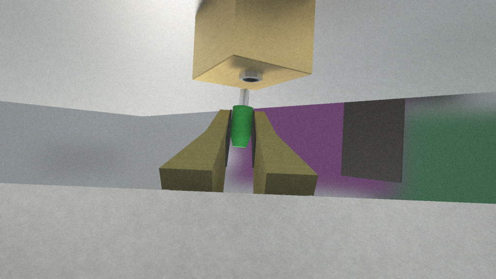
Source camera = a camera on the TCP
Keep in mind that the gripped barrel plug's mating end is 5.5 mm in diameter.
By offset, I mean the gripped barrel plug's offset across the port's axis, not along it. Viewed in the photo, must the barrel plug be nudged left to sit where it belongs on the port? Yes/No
No

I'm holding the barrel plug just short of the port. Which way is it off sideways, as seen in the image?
Left.

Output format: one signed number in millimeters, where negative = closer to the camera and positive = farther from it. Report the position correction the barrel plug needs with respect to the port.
-12.2

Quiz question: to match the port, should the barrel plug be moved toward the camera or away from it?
Toward it

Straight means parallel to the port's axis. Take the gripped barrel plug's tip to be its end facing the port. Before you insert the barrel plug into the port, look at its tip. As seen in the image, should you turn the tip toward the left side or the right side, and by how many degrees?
The left side, 3 degrees

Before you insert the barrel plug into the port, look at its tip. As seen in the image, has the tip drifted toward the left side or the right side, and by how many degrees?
The right side, 3 degrees
